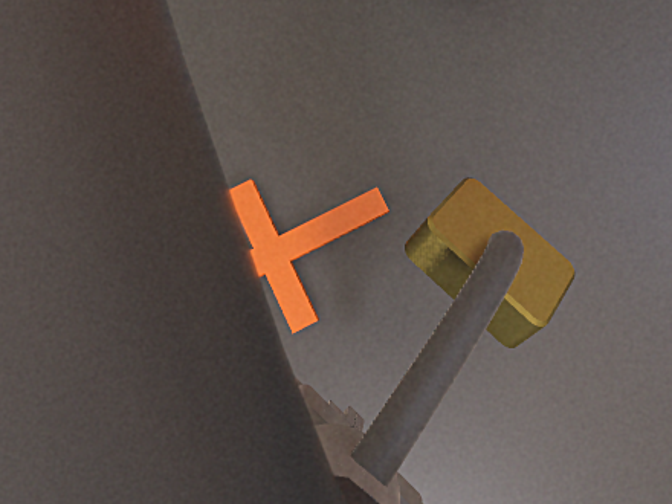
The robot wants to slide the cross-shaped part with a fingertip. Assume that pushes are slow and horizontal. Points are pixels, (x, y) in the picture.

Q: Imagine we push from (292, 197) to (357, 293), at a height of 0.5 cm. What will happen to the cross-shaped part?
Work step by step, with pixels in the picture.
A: In the picture, it goes mostly down.
The center of mass is at (272, 255).
The push's line passes right of the center of mass.
Pushing down, right of the center of mass, turns it clockwise.
Answer: It slides, and turns clockwise by about 40° (seen from above).
